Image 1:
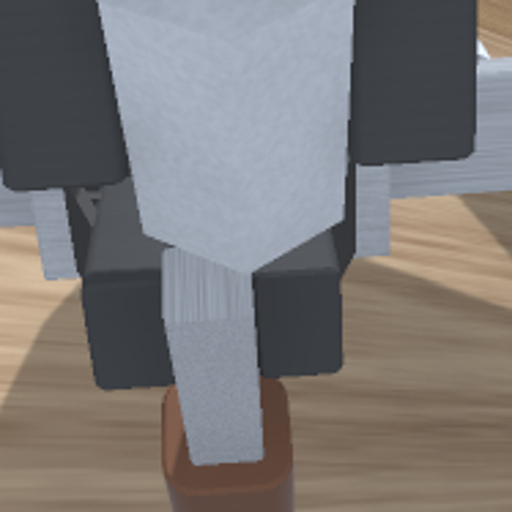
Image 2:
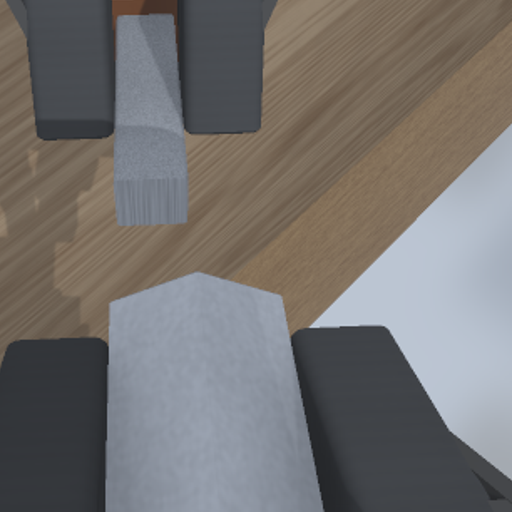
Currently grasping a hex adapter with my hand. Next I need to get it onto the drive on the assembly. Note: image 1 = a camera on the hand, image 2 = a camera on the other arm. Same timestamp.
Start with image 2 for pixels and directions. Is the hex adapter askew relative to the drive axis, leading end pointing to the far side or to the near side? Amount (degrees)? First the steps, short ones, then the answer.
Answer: If it were straight, the hex adapter would be seen about 62° from end-on
It's seen about 62° from end-on
Its rear end leans 62 - 62 = 0°
Answer: 0°
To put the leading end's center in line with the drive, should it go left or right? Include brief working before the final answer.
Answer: Leading end at (194, 321), drive at (151, 202)
Gap along the axis ≈ 16.7 mm
Pushed straight on, it lands at (184, 202)
Its miss has a component of 32.9 px right
Scale that way ≈ 7.65 px/mm
Offset = 32.9 / 7.65 = 4.3 mm
Answer: left
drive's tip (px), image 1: (207, 281)
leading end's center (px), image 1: (240, 183)
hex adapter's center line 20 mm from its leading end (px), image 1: (229, 29)
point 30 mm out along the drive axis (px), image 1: (182, 88)
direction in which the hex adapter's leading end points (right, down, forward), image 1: [0.05, 0.65, 0.75]
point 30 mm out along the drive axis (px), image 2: (160, 450)
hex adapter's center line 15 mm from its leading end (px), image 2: (206, 468)
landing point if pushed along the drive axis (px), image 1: (247, 280)
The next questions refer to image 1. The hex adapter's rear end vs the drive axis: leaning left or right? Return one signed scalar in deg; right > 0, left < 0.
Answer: 0
